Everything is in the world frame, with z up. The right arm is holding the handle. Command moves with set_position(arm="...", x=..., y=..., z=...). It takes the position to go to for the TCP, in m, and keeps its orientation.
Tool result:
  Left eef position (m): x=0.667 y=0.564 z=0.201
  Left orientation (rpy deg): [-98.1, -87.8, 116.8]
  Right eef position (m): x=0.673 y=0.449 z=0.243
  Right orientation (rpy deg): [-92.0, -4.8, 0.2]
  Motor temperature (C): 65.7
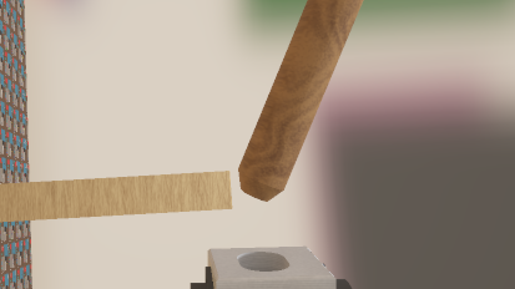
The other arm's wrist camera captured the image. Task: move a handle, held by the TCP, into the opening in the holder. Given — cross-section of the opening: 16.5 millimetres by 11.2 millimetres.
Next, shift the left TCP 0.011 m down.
set_position(arm="left", x=0.667, y=0.564, z=0.190)

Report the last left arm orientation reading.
[-98.1, -87.8, 116.8]
